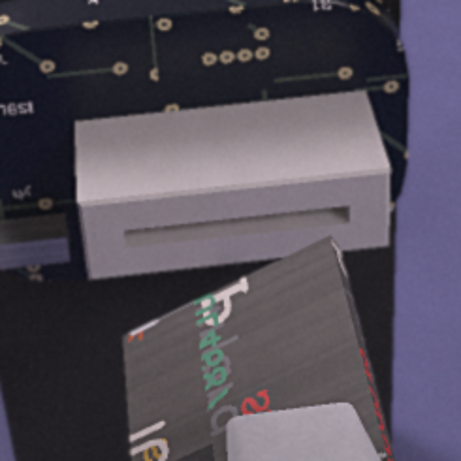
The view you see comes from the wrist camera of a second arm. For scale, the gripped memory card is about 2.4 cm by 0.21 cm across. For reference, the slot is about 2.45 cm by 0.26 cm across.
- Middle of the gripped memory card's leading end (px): (229, 291)
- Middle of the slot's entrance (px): (237, 226)
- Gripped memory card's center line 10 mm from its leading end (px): (242, 368)
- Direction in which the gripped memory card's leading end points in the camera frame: [-0.10, -0.54, 0.84]
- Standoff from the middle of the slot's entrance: 11 mm
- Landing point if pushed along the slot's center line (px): (218, 219)
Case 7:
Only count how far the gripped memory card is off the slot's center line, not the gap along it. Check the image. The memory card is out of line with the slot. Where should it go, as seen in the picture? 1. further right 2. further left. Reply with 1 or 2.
1
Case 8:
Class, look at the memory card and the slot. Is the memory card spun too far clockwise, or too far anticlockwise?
anticlockwise
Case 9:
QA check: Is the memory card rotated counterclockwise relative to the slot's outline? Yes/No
Yes
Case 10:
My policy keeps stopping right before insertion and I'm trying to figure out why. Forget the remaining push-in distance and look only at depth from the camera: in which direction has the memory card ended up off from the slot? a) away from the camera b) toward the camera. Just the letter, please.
b
